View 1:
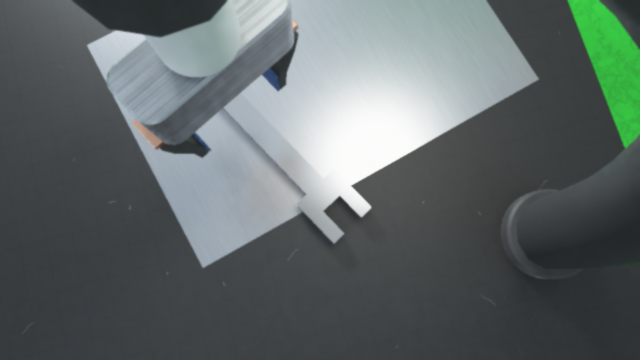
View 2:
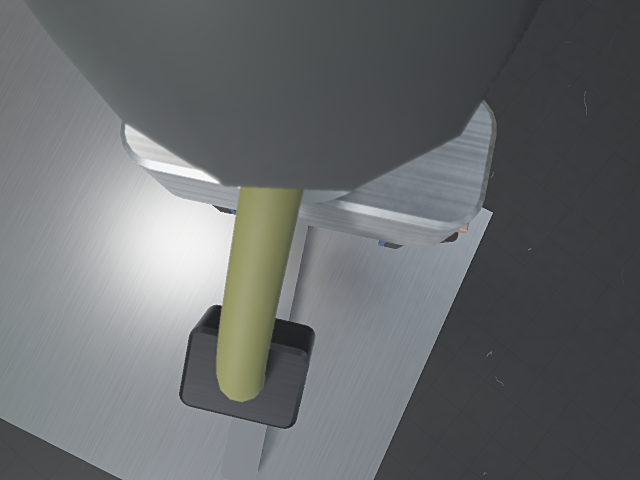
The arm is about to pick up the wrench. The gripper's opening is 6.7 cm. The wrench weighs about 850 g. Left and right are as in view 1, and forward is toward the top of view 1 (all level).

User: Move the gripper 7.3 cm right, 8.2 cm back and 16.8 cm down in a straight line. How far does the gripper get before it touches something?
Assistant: About 16.8 cm
